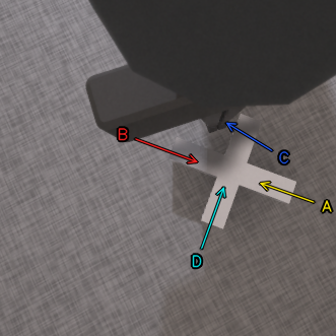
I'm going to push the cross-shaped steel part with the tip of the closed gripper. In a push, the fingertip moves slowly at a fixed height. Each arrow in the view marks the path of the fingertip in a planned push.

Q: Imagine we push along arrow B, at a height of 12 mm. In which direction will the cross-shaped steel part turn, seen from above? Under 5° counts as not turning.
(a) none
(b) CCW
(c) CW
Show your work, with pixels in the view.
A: The push goes from (135, 139) to (196, 161).
In the view, it goes mostly right.
The center of mass is at (230, 170).
The push's line passes through the center of mass.
Pushing right, through the center of mass, slides it with almost no turn.
Answer: a
